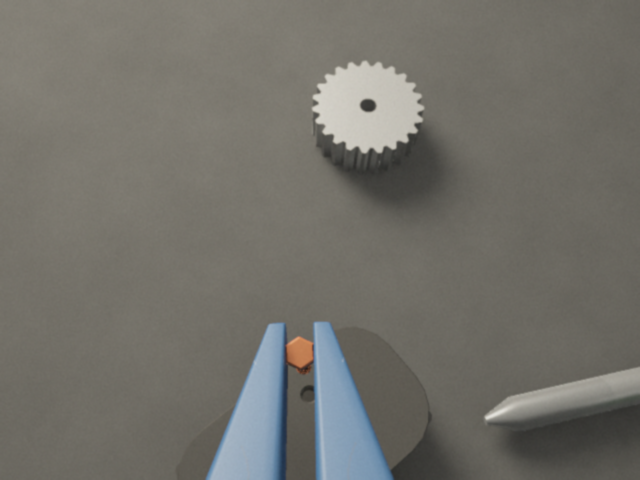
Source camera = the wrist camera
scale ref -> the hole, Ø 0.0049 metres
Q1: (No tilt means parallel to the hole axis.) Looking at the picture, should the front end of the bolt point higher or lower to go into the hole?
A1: lower
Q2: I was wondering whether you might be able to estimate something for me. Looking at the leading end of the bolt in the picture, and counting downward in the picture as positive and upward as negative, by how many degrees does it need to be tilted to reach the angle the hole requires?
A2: +5°
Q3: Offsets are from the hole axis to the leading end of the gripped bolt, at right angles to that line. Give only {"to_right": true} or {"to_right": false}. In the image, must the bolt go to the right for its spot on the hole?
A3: {"to_right": true}
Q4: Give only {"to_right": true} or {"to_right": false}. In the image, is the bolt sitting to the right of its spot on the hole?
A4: {"to_right": false}
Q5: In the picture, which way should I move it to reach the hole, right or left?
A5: right
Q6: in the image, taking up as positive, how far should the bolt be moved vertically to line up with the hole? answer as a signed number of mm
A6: +2.1 mm
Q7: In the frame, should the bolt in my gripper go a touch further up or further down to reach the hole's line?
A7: up
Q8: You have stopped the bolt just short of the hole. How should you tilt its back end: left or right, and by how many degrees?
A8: Right, 2°
